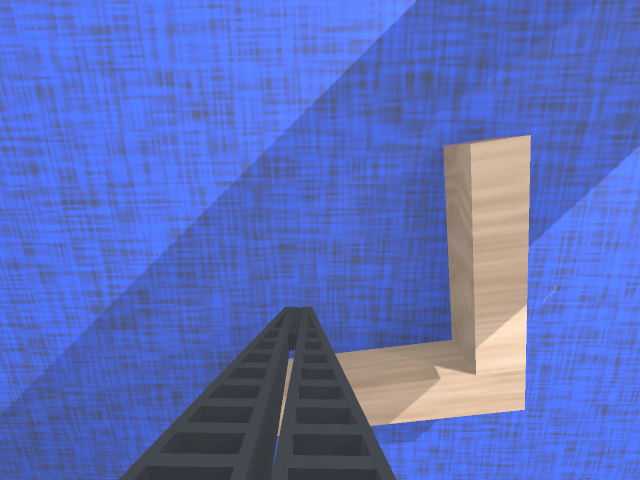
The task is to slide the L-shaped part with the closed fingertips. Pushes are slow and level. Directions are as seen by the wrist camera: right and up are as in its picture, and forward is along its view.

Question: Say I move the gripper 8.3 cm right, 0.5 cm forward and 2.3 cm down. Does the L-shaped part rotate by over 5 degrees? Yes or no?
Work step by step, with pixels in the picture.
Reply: The push goes from (298, 314) to (501, 367).
In the picture, it goes mostly right.
The center of mass is at (411, 335). Projected to the push's height, it's at (414, 341).
The push's line passes through the center of mass.
Pushing right, through the center of mass, slides it with almost no turn.
Answer: No
